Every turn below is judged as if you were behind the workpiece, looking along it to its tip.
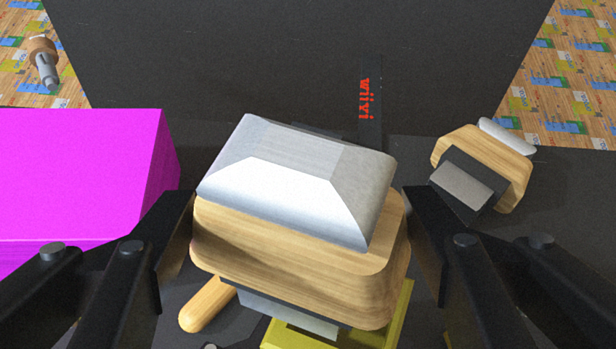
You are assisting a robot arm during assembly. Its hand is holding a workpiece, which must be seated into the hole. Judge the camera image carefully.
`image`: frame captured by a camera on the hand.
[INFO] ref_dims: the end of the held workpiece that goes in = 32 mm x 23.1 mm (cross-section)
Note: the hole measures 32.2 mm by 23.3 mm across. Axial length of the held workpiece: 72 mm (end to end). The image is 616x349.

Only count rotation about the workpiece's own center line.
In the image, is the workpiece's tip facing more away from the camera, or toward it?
Away
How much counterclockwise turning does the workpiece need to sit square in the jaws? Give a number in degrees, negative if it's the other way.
23
